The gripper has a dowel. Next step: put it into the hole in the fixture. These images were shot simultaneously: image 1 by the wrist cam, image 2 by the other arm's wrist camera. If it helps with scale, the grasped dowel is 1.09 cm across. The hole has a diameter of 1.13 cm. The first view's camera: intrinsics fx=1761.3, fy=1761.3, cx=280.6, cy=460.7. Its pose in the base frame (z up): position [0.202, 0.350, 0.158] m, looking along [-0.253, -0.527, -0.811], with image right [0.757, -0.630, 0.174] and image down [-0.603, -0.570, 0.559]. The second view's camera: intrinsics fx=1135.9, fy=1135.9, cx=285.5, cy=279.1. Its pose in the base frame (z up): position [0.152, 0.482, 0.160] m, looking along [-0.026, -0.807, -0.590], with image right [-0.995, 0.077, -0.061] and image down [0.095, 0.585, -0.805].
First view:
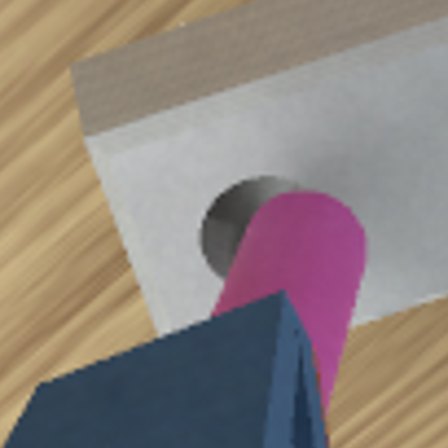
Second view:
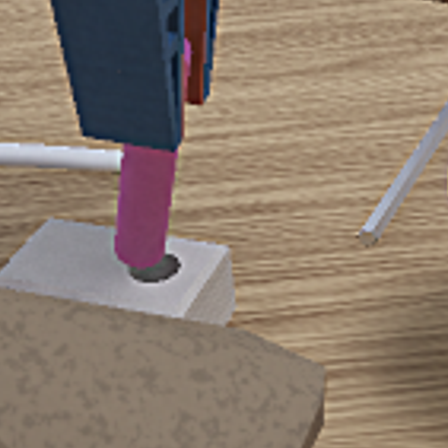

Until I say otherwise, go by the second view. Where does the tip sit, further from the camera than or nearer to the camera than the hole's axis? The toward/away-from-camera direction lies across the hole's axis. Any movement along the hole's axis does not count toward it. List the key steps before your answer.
The second view: tip at x=139, y=248, hole at x=154, y=267
The first view: tip at x=306, y=247, hole at x=262, y=234
Let g be the gap along the axis, d the offset away from the second view's camera, and s the offset to the right in the second view
s ≈ -2.5 mm
In the second view it looks 4.5 mm out along the axis: 0.82 g + 0.57 d = 4.5
In the first view it looks 3.2 mm across the axis (right is positive): 0.48 d - 0.88 s = 3.2
Solving: g = 4.0 mm, d = 2.1 mm
Final answer: further

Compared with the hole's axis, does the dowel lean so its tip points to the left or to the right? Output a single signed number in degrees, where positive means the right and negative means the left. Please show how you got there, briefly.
Tip at x=139, y=248
20 mm back along its center line: x=146, y=184
If it were straight, that would be at x=126, y=168
The difference has a component of 17.6 px to the right
At about 4.94 px/mm, that's 17.6 / 4.94 = 3.6 mm
Its back end leans asin(3.6 / 20) = 10° that way, so its tip points to the left
Final answer: -10

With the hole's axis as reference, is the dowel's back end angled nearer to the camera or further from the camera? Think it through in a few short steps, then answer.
If it were straight, the dowel would be seen about 56° from end-on
It's seen about 41° from end-on
Its back end leans 56 - 41 = 15° nearer to the camera, so its tip points further from the camera
Final answer: nearer

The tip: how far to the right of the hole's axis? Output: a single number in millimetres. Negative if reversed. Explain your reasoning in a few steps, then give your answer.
Tip at x=139, y=248, hole at x=154, y=267
Gap along the axis ≈ 4.0 mm
Pushed straight in, it lands at x=142, y=263
Its miss has a component of 11.7 px to the left
Scale that way ≈ 4.63 px/mm
Offset = 11.7 / 4.63 = 2.5 mm
Final answer: -2.5

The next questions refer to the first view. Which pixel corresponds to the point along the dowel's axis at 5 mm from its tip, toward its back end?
x=298, y=271

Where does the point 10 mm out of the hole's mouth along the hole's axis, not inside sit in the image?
x=282, y=287

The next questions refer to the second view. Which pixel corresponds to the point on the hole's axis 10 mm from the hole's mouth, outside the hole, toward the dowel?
x=148, y=229

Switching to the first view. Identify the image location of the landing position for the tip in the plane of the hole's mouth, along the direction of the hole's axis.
x=298, y=227

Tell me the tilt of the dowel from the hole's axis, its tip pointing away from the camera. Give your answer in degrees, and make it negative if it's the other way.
10

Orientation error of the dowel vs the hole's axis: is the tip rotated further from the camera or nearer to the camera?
further
